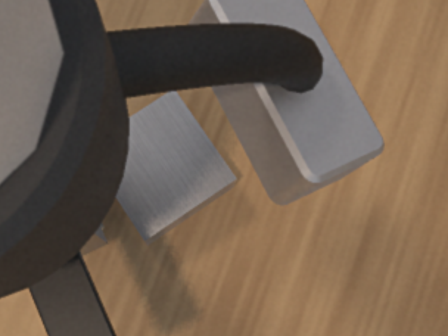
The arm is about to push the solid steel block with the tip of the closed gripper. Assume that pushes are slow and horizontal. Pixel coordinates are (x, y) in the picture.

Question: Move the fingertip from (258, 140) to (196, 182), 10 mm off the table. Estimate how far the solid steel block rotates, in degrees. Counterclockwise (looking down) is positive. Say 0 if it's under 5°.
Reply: -16
